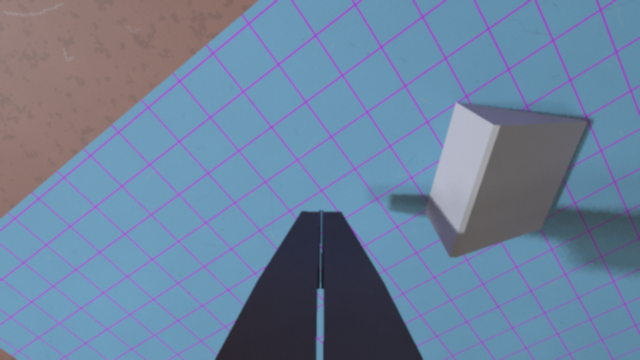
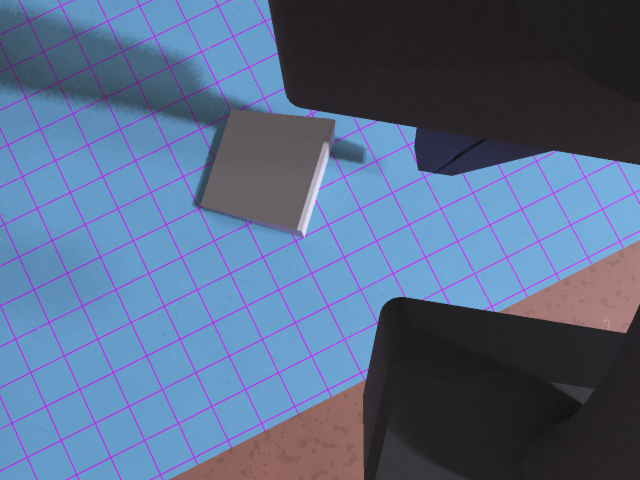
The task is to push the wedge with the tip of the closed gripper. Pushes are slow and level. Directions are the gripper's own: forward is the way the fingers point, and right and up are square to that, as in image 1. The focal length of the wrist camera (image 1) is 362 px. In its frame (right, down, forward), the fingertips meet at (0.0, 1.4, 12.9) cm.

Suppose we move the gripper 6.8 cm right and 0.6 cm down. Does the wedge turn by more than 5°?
Yes.

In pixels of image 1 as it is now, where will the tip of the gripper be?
(507, 236)

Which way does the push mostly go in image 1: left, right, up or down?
right

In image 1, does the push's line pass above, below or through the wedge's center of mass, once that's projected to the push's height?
Below it

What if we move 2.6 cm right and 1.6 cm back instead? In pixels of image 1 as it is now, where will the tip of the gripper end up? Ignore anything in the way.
(402, 245)

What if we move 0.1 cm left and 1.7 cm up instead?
(317, 176)
